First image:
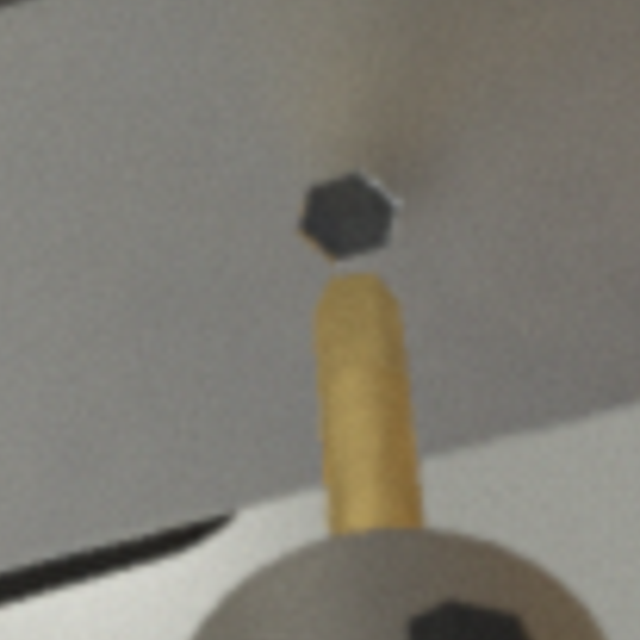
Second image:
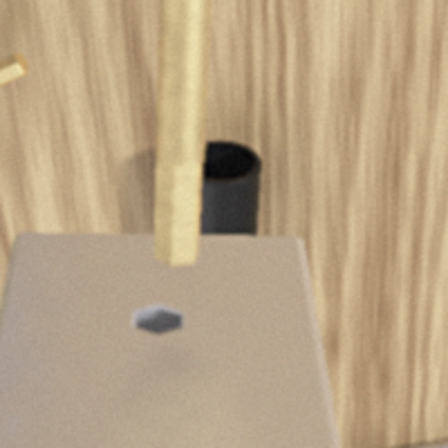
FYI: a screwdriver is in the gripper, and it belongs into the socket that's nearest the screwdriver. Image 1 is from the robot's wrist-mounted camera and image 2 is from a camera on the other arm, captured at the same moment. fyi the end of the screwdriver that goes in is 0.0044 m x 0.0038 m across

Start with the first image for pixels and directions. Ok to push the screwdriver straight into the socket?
No. Swing the screwdriver's tail end 3 degrees to the left, pivoting on its leading end. Twist it 11 degrees anticlockwise, as seen from its tail end. Move the screwdriver 0.6 mm to the left and 1.4 mm toward the viewer. Then guide it straight in.
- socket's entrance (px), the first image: (348, 219)
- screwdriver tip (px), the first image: (356, 305)
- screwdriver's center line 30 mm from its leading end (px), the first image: (386, 629)
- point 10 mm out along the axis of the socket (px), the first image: (344, 311)
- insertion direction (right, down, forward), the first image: [0.05, -0.56, 0.83]
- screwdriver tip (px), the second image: (175, 258)
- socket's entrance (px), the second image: (158, 319)
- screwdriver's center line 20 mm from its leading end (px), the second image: (183, 49)
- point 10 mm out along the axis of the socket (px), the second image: (160, 226)
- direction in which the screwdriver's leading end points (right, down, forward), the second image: [-0.01, 0.90, 0.43]
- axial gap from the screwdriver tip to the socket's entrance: 6.6 mm
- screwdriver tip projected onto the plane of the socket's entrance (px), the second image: (174, 319)
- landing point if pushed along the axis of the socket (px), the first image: (358, 244)
